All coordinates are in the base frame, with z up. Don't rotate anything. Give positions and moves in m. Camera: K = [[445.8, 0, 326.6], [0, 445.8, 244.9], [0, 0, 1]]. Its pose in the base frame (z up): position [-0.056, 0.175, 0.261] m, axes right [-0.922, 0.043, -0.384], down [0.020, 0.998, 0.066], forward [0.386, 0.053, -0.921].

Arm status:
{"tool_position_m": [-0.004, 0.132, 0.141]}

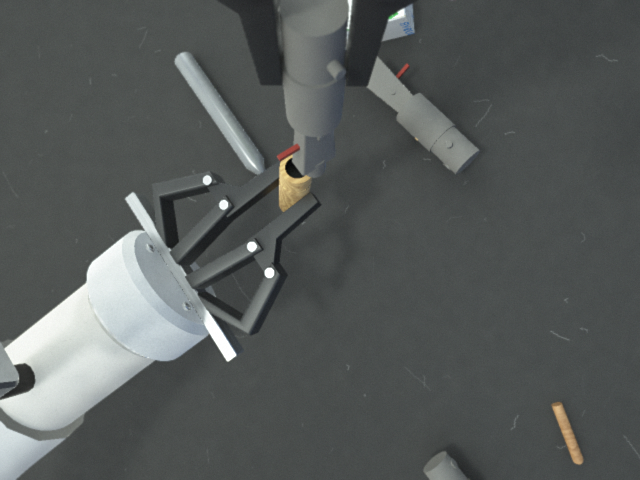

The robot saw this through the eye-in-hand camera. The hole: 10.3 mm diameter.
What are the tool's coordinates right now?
[-0.004, 0.132, 0.141]
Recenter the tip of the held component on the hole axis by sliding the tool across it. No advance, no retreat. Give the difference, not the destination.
[0.006, -0.001, 0.003]
